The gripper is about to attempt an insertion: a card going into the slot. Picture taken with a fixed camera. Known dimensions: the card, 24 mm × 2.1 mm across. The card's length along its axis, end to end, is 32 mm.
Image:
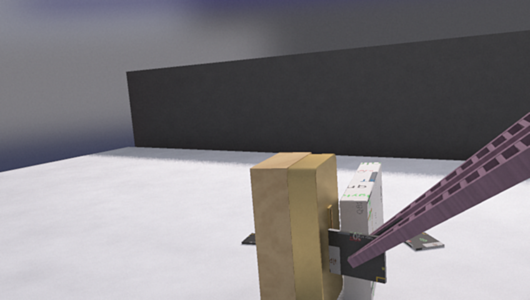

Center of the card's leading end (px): (329, 250)
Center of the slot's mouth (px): (332, 231)
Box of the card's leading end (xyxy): [327, 228, 331, 272]
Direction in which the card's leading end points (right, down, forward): [-0.80, -0.04, 0.60]
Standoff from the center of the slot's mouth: 0.5 mm
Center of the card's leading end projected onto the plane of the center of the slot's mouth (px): (328, 250)
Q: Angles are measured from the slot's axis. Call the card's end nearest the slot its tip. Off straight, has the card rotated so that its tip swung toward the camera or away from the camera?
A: Away from the camera
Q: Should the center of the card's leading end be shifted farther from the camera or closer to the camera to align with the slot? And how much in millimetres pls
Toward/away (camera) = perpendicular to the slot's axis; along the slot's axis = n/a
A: Can't tell exactly from this view: probably between 0.0 mm and 10.0 mm farther. A closer look or another angle would help.
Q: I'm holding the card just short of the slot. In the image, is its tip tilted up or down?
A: Up
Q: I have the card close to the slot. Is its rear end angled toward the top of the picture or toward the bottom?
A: Bottom
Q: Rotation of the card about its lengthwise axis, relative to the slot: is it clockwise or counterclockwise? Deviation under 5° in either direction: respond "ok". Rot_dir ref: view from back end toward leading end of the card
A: ok
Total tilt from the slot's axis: 16°
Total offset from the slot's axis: 12.2 mm
